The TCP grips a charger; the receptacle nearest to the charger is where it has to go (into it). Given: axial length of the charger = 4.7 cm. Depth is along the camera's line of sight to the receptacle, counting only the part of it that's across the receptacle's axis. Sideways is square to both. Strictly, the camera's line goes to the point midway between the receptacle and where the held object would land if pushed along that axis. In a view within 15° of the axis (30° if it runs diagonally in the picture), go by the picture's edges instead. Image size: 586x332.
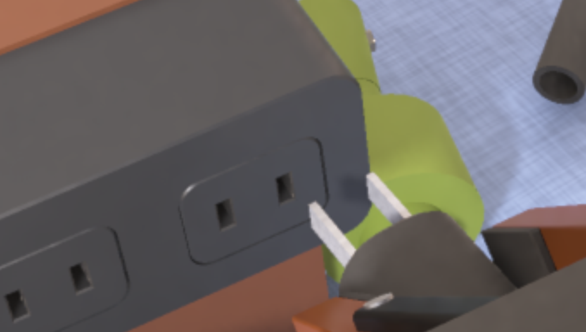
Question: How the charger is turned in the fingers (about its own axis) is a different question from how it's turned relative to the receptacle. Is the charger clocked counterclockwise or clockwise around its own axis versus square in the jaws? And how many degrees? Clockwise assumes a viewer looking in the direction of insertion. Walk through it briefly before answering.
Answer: Across its tip, its midline runs from (309, 215) to (373, 182)
Square in the fingers, that would run from (309, 215) to (373, 181)
So it's rolled about 0°
Answer: 0 degrees

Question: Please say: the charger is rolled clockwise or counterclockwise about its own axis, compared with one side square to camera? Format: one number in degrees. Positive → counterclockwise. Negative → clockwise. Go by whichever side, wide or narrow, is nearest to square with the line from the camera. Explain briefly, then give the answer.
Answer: Across its tip, its midline runs from (309, 215) to (373, 182)
Square to the camera, that would run from (313, 223) to (370, 173)
So it's rolled about 22° clockwise
Answer: -22

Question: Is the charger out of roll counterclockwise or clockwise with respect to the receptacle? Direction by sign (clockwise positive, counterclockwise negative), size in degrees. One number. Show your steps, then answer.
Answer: Across its tip, its midline runs from (309, 215) to (373, 182)
Matched to the receptacle, that would run from (309, 215) to (373, 181)
So it's rolled about 1° clockwise
Answer: 1

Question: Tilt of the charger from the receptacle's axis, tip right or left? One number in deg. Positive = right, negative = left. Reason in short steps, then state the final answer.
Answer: Tip at (341, 198)
20 mm back along its center line: (400, 267)
If it were straight, that would be at (392, 273)
The difference has a component of 10.0 px right
At about 5.57 px/mm, that's 10.0 / 5.57 = 1.8 mm
Its tail end leans asin(1.8 / 20) = 5° that way, so its tip points left
Answer: -5

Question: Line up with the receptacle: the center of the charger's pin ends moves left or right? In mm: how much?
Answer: left, 14.0 mm

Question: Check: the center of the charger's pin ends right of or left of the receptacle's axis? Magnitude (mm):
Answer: right, 14.0 mm

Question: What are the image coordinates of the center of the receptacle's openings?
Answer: (255, 202)

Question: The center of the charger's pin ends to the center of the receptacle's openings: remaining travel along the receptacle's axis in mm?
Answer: 10.4 mm

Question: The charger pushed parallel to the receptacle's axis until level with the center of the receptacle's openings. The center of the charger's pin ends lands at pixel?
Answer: (317, 162)

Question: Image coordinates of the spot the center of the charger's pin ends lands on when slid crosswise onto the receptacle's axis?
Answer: (278, 239)

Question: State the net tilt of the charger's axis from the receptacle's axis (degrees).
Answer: 5 degrees

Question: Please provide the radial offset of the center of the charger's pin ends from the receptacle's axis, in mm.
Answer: 14.0 mm
